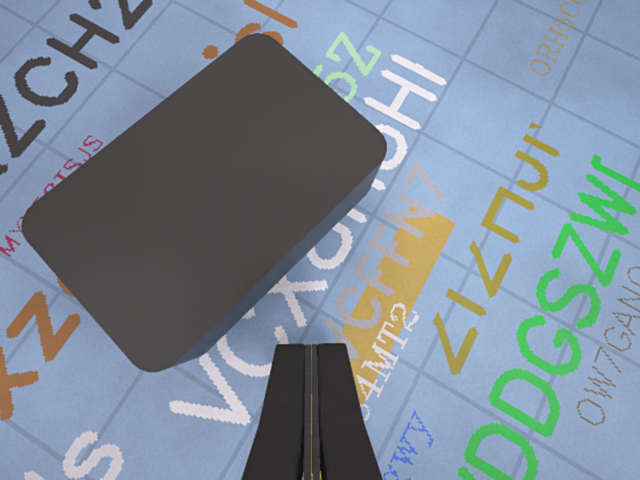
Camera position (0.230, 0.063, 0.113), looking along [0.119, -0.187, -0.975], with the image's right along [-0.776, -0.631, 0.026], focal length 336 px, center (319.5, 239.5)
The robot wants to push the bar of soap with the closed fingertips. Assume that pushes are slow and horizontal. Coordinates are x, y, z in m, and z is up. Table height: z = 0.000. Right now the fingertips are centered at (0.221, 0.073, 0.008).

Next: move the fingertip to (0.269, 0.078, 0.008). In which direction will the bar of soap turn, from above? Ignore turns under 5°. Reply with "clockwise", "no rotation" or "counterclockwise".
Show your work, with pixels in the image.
The push goes from (311, 363) to (180, 274).
In the image, it goes mostly left.
The center of mass is at (224, 198). Projected to the push's height, it's at (227, 203).
The push's line passes below the center of mass.
Pushing left, below the center of mass, turns it clockwise.
Answer: clockwise
